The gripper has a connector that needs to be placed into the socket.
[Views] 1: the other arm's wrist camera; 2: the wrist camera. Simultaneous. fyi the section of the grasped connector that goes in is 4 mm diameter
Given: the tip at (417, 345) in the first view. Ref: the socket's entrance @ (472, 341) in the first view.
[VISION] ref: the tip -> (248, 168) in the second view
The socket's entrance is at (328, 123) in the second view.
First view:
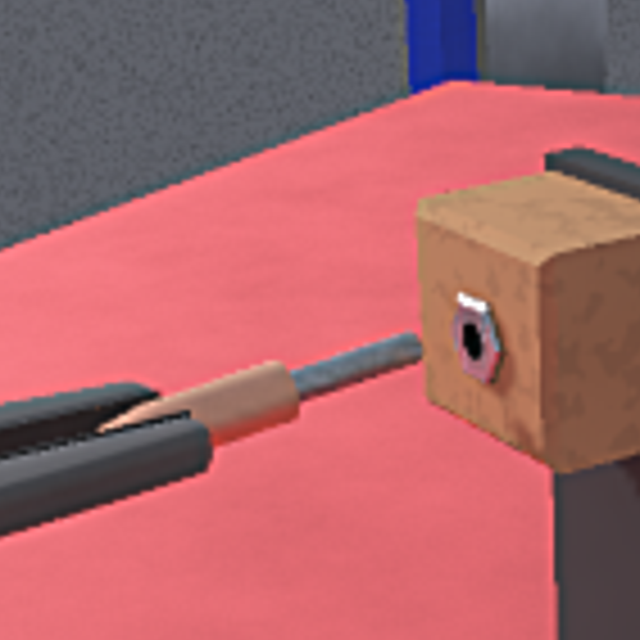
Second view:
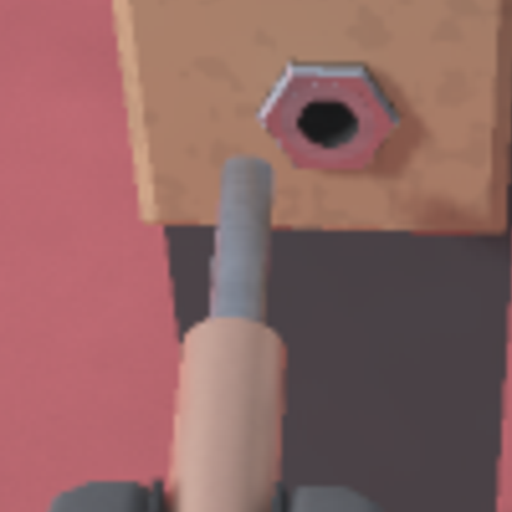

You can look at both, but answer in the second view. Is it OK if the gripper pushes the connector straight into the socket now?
No. Swing the connector's rear end 4.6 deg to the near side, pivoting on its tip. Shift the connector 5.6 mm right and 1.9 mm to the near side. Then guide it straight in.
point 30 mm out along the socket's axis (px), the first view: (240, 396)
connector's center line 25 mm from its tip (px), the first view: (230, 409)
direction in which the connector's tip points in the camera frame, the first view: [0.86, -0.34, 0.38]
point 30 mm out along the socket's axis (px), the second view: (304, 410)
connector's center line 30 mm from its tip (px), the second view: (223, 489)
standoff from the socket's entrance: 4.1 mm
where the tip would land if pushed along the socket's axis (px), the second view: (252, 134)
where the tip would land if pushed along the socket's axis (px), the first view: (447, 338)
